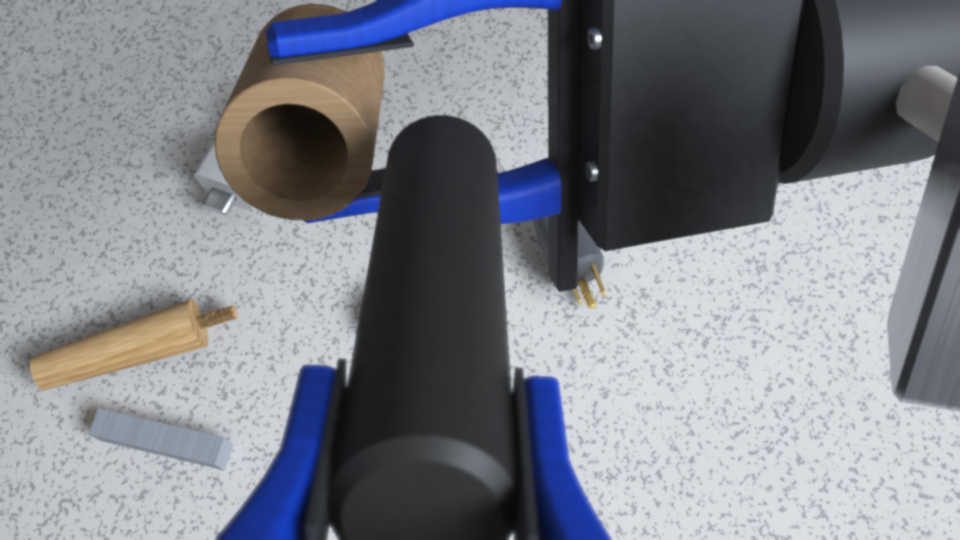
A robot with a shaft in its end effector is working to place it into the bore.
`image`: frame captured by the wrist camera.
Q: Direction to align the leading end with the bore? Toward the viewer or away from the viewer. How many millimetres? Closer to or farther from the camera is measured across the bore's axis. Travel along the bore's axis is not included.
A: away, 8 mm
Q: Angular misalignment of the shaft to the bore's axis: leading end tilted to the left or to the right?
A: right
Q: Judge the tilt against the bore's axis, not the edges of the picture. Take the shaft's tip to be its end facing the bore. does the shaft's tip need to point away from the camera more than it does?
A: no
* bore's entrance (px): [294, 153]
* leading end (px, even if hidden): [442, 162]
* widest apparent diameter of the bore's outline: 110 px
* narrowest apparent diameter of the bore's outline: 95 px
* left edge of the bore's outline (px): [239, 144]
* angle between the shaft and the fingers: 0 deg
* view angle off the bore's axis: 28 deg
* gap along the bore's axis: 10 mm
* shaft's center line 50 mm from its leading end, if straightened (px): [441, 295]
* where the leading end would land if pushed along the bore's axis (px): [442, 142]
